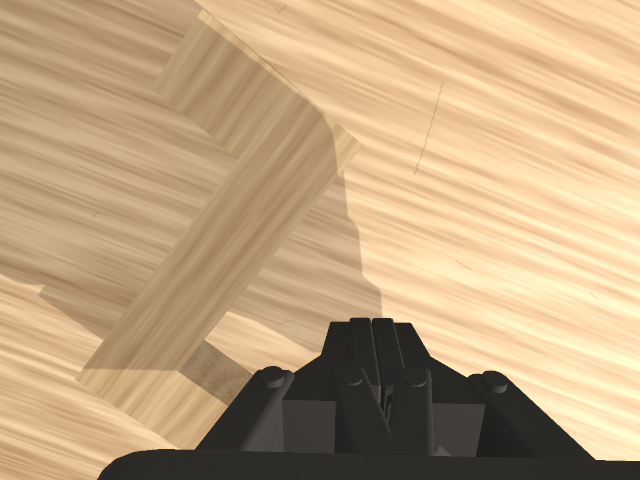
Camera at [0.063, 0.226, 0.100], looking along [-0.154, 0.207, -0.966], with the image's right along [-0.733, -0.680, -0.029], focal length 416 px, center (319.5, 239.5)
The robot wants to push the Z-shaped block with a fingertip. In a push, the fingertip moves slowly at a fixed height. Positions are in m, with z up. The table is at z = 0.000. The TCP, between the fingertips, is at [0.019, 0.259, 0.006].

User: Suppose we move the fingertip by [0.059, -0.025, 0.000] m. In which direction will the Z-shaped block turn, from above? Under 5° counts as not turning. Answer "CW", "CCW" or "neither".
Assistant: CCW
